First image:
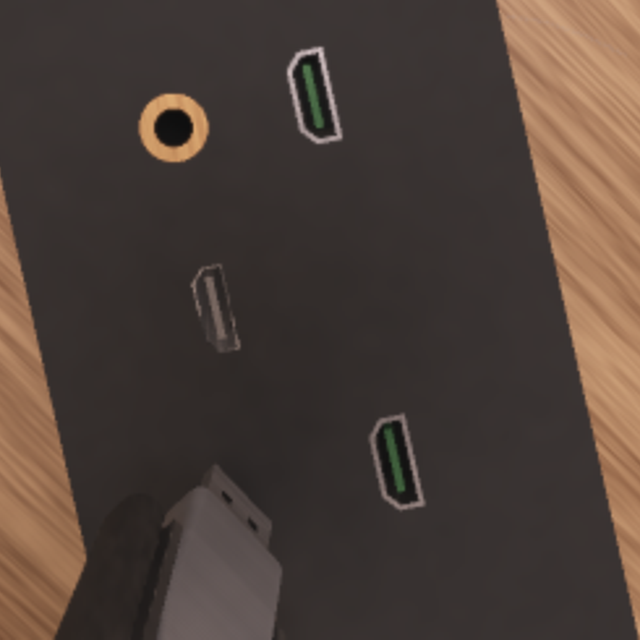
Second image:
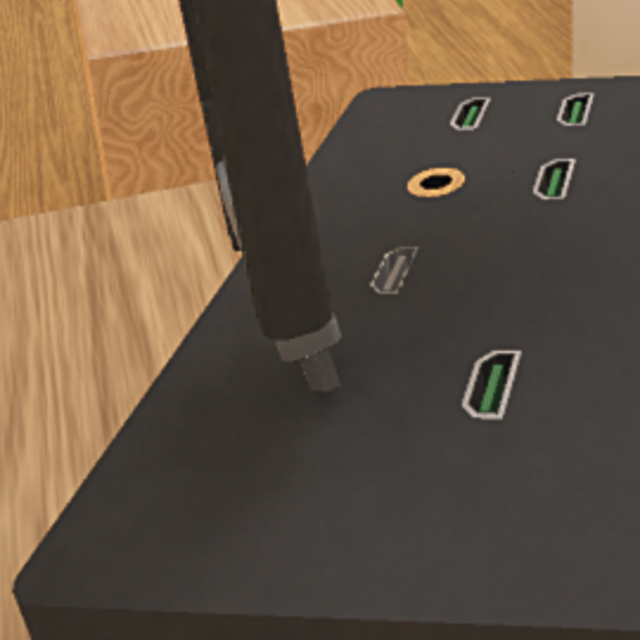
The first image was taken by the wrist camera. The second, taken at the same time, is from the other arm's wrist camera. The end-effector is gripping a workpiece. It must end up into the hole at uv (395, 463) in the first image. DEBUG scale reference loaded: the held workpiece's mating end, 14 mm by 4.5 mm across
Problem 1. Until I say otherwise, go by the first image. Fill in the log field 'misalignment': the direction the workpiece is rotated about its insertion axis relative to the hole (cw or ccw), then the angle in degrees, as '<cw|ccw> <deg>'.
ccw 32
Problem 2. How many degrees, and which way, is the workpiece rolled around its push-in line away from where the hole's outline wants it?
32° counterclockwise.
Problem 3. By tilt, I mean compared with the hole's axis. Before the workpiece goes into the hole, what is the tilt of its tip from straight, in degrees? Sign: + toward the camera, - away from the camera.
+4°
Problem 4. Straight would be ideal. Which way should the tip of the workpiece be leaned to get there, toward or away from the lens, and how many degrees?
Away from the lens, 4°
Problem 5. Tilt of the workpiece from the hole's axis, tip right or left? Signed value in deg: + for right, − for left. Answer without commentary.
4
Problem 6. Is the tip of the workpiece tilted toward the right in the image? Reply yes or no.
yes
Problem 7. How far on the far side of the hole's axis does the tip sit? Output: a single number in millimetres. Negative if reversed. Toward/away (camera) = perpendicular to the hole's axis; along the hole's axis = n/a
6.1
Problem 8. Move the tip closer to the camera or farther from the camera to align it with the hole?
Closer
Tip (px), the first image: (235, 500)
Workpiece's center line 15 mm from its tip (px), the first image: (216, 573)
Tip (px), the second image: (317, 368)
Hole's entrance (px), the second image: (490, 383)
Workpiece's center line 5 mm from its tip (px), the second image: (308, 343)
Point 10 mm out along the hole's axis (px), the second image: (482, 330)
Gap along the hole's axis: 2.3 mm
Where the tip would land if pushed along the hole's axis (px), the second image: (320, 379)
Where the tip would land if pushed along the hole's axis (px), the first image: (236, 491)
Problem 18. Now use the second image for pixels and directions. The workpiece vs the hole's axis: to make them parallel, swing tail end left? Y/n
No
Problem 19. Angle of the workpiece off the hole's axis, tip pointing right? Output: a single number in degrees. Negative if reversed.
5
